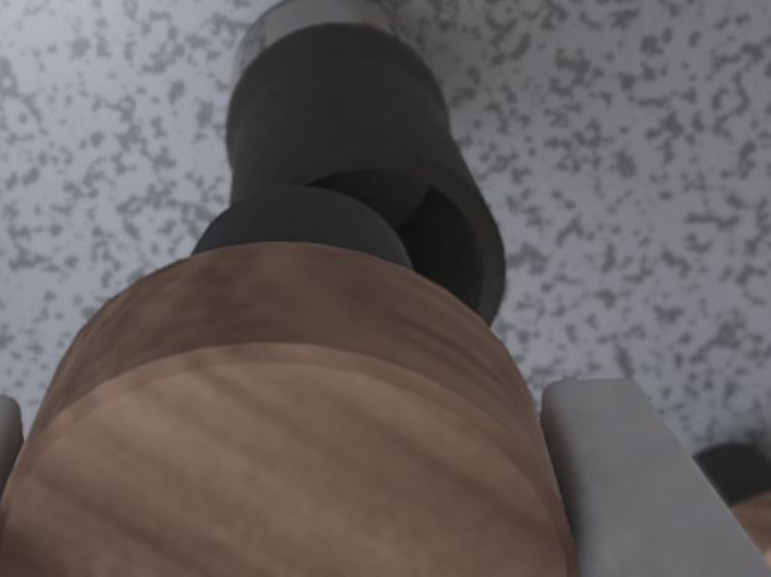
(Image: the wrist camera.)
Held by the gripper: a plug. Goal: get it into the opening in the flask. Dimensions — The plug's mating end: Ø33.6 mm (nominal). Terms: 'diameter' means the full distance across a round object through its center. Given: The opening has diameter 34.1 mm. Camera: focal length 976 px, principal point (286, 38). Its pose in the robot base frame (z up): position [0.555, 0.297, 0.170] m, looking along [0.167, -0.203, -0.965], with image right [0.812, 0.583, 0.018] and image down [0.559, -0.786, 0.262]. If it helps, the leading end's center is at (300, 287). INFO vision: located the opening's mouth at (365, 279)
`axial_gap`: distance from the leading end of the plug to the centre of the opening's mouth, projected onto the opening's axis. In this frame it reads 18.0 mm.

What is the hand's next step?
Tilt the plug's tail end 4° right and 3° toward the camera, pivoting on its leading end. Shift the plug 8.7 mm right and 10.2 mm away from the camera. Then push it straight in.
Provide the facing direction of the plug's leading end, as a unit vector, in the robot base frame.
[0.02, 0.09, -1.00]
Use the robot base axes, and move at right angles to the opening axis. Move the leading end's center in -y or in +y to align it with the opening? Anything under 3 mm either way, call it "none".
none
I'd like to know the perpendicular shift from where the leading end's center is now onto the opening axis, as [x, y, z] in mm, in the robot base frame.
[13.3, -1.5, 0.0]
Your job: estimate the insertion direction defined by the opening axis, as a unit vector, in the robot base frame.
[0.00, 0.00, -1.00]
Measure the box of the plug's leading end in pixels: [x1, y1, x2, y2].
[188, 185, 413, 381]
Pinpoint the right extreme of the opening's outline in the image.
(483, 264)
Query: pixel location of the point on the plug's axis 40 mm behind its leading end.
(282, 554)
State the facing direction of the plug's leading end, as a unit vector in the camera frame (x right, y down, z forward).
[0.05, -0.32, 0.95]
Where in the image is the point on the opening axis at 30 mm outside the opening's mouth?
(390, 412)
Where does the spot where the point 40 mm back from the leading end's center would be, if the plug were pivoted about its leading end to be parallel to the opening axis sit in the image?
(315, 532)
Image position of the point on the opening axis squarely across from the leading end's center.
(379, 351)
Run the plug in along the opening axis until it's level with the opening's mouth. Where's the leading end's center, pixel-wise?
(296, 222)
